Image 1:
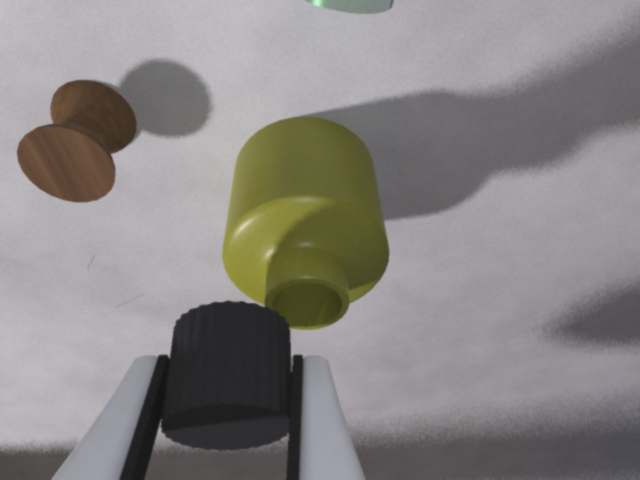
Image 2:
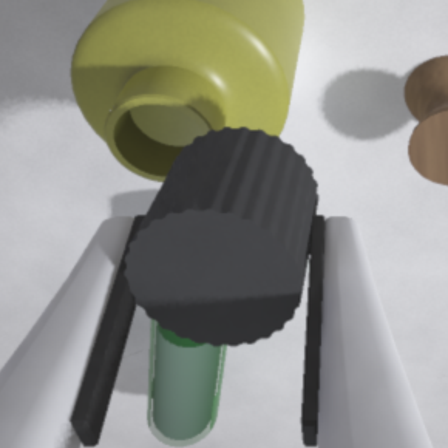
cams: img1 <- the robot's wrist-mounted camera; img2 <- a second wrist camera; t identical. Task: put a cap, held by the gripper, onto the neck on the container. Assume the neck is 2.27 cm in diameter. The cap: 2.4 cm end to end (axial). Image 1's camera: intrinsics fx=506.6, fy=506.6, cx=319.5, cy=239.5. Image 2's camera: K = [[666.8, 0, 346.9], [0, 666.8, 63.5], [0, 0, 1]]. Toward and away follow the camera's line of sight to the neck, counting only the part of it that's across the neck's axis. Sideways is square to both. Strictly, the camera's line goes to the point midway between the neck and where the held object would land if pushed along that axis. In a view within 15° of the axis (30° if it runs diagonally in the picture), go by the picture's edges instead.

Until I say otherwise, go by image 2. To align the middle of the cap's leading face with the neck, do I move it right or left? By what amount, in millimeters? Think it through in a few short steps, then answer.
Leading end at [244, 190], neck at [160, 141]
Gap along the axis ≈ 10.2 mm
Pushed straight on, it lands at [252, 155]
Its miss has a component of 92.4 px right
Scale that way ≈ 5.05 px/mm
Offset = 92.4 / 5.05 = 18.3 mm
Final answer: Left, 18.3 mm
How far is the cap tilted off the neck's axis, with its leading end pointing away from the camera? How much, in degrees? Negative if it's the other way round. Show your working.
If it were straight, the cap would be seen about 44° from end-on
It's seen about 38° from end-on
Its back end leans 44 - 38 = 6° towards the camera, so its leading end points away from the camera
Final answer: 6
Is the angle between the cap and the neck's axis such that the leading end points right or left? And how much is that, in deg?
Right, 4 degrees
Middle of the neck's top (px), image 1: [307, 305]
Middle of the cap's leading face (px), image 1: [232, 332]
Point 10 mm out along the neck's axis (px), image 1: [307, 336]
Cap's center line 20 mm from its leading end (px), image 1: [229, 412]
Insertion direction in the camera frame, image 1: [-0.03, -0.69, 0.72]
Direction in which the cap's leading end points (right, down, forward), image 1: [-0.07, -0.77, 0.64]
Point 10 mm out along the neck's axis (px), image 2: [145, 175]
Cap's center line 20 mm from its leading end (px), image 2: [219, 265]
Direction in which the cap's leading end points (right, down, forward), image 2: [0.07, -0.43, 0.90]
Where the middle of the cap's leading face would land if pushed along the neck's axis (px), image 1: [236, 299]
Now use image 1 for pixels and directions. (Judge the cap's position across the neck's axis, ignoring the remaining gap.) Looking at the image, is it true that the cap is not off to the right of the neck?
Yes
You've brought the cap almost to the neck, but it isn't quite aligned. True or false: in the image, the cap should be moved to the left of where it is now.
False
